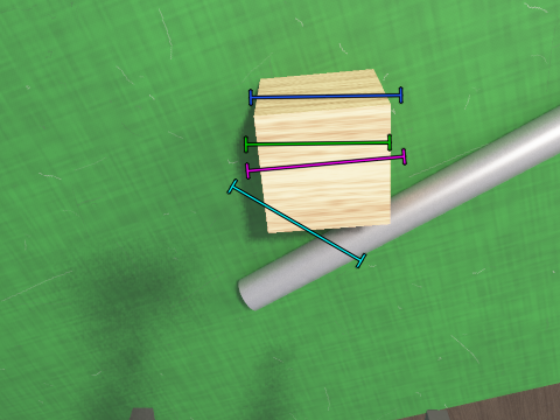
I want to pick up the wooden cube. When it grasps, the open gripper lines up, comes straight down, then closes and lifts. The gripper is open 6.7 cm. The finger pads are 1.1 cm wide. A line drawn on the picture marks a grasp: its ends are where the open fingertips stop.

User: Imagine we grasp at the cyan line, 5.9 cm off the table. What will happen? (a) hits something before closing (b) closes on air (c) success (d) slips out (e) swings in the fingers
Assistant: b
